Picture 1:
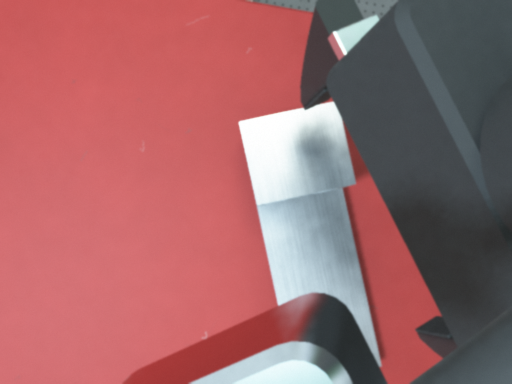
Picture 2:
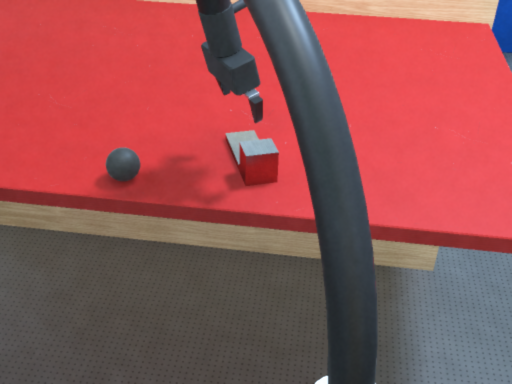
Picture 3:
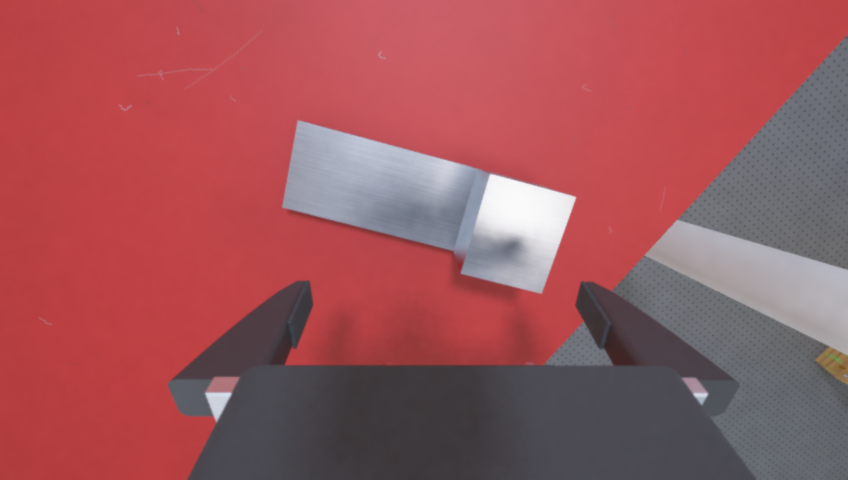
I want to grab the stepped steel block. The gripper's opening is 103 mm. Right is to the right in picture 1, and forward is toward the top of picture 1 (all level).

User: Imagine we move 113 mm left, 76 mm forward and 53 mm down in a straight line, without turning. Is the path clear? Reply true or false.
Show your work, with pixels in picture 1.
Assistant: Path of the gripper's tip: (370, 213) to (135, 70)
Height above the table: 112 mm to 59 mm
Nothing is in the way.
Answer: true
